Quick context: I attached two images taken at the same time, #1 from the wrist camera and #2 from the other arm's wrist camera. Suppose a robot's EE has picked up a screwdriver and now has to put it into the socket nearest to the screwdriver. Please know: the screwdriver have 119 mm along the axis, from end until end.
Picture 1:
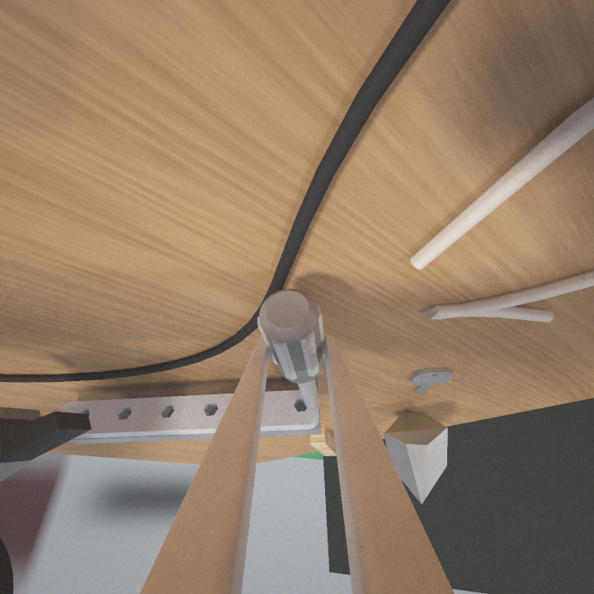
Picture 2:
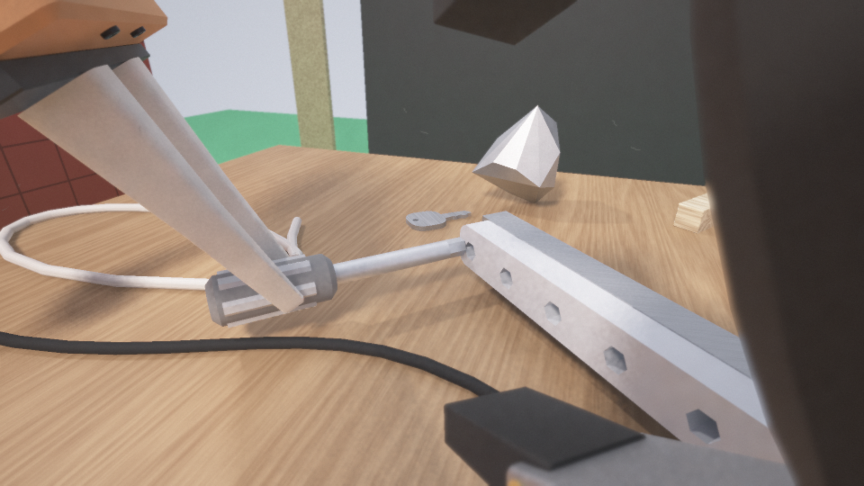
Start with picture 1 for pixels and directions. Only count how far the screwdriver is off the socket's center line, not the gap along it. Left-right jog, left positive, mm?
6.9 mm
